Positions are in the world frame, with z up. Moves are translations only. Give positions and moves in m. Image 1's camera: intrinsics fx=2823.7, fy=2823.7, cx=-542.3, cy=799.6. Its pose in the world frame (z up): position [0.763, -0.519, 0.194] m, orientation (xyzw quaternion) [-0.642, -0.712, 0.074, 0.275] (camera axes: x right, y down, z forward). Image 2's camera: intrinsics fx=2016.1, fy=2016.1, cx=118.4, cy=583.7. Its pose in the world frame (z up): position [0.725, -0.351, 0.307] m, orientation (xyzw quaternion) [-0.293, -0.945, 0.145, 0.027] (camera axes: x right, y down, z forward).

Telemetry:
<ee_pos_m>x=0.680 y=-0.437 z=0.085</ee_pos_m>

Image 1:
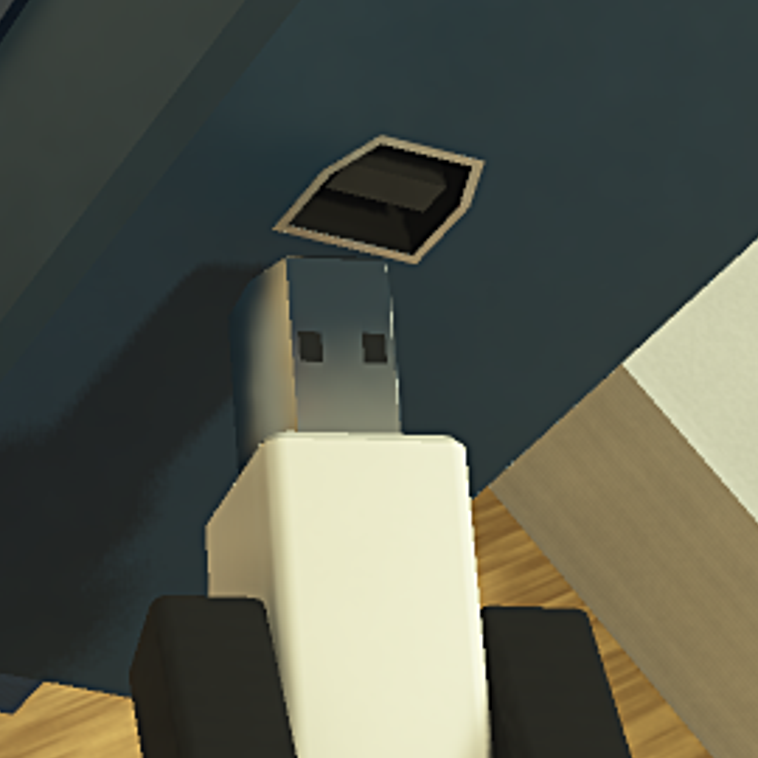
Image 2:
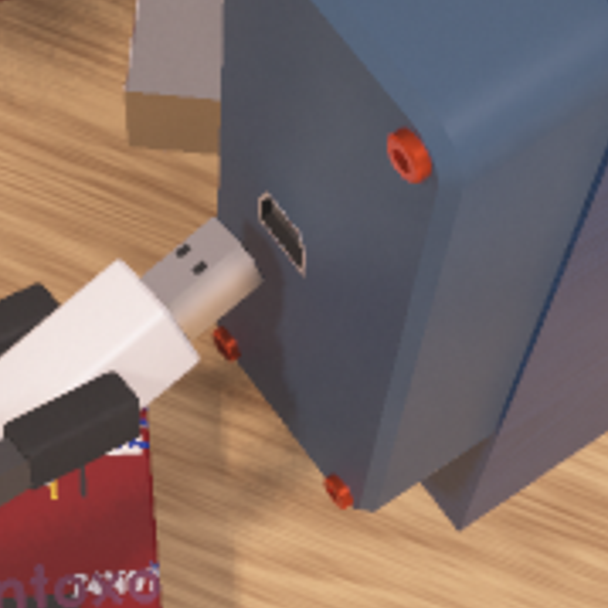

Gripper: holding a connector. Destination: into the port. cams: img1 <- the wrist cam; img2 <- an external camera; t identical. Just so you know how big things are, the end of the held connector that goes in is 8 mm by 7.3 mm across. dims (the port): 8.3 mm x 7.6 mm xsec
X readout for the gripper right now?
0.680 m
